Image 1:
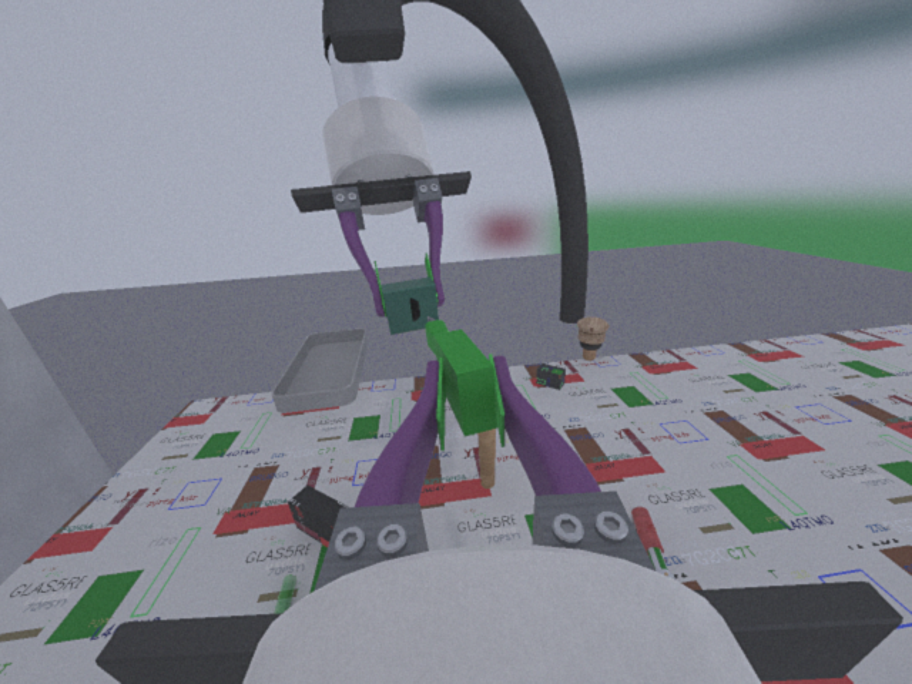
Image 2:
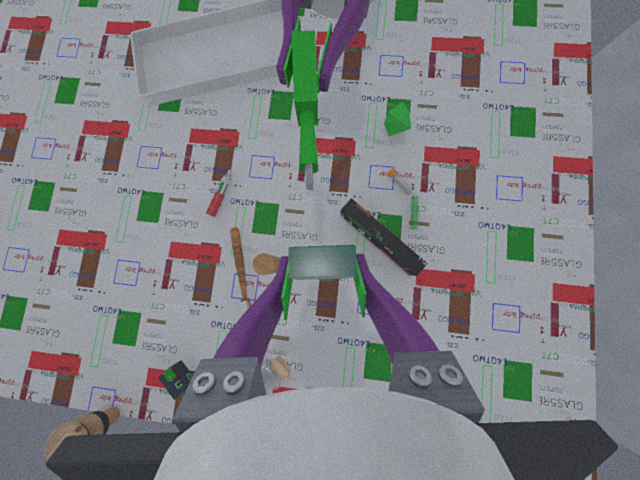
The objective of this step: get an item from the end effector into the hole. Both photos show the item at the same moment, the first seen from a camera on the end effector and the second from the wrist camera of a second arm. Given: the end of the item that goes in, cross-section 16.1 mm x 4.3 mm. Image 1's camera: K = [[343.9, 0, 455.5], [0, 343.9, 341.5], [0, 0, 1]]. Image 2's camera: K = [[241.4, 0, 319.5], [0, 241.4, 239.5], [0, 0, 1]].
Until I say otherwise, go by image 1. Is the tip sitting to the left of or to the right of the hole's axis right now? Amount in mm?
right, 5.0 mm
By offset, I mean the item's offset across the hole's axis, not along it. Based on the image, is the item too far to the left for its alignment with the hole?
No
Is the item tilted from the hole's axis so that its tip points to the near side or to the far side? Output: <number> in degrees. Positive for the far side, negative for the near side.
8
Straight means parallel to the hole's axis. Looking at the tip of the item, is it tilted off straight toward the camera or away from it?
Away
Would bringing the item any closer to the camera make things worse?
Yes
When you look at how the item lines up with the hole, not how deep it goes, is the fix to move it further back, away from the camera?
Yes
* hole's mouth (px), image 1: (415, 309)
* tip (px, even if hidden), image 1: (432, 328)
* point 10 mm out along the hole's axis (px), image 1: (417, 315)
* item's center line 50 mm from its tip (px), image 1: (452, 361)
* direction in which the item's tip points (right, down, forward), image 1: [-0.25, -0.34, 0.91]
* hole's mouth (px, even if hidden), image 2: (318, 250)
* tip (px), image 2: (309, 187)
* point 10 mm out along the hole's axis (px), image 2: (318, 234)
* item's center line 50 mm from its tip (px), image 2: (307, 108)
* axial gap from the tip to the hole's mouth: 38.4 mm
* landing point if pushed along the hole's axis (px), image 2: (311, 249)
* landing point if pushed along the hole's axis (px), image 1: (420, 303)
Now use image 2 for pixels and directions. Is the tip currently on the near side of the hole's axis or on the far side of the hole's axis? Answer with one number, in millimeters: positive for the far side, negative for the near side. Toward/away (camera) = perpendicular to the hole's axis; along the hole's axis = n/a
-3.5
